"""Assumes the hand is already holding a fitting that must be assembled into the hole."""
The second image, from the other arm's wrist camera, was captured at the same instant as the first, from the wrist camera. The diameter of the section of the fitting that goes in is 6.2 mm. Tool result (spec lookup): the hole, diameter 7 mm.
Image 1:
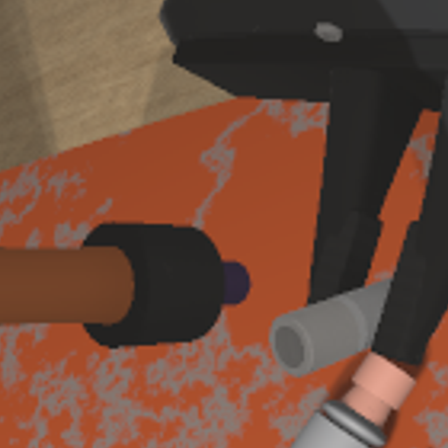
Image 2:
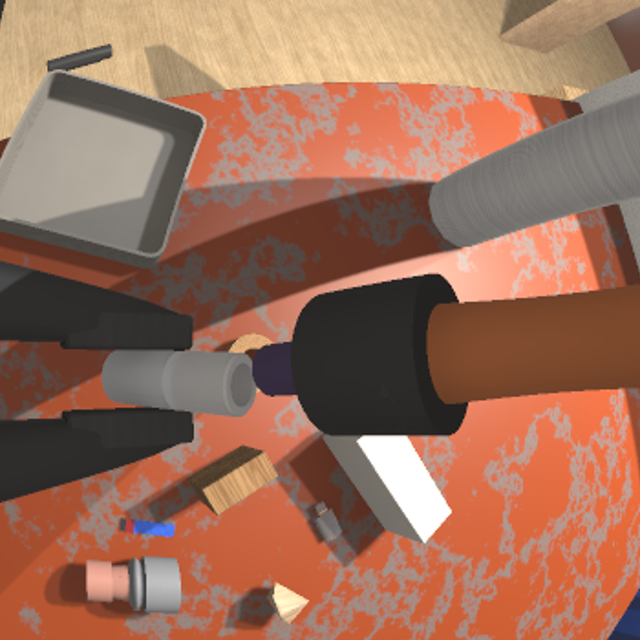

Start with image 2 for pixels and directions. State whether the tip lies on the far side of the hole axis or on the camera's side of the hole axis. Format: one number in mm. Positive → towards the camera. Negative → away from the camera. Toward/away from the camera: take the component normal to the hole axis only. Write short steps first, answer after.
Image 2: tip at (269, 370), hole at (242, 385)
Image 1: tip at (235, 283), hole at (289, 346)
Let g be the gap along the axis, d the offset away from image 2's camera, and s the offset downward in image 2
s ≈ -2.2 mm
In image 2 it looks 3.1 mm out along the axis: 0.85 g + 0.52 d + 0.01 s = 3.1
In image 1 it looks -11.0 mm across the axis (down is positive): 0.84 d - 0.54 s = -11.0
Solving: g = 12.5 mm, d = -14.5 mm
Answer: +14.5
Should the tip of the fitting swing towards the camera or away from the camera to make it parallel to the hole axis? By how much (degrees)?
15 deg towards
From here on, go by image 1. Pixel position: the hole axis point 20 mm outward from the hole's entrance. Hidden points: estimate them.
(186, 385)
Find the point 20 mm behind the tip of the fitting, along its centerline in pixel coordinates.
(123, 284)
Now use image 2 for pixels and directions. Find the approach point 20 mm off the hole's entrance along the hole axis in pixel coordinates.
(362, 392)
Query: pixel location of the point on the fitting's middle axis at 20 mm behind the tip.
(425, 355)
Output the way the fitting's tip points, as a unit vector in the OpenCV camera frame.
[-0.88, 0.08, 0.47]
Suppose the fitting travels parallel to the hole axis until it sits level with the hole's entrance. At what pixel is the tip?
(187, 366)
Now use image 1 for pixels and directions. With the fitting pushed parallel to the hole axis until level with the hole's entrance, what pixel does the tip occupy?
(300, 264)
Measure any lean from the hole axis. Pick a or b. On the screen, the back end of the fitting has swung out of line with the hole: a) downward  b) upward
b
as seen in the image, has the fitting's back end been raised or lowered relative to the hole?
it's been raised.
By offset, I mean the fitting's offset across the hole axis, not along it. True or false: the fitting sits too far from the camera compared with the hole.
False
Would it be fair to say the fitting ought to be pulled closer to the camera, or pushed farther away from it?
pushed
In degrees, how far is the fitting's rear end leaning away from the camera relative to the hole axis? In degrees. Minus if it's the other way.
-12
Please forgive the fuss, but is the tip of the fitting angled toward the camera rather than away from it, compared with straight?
No
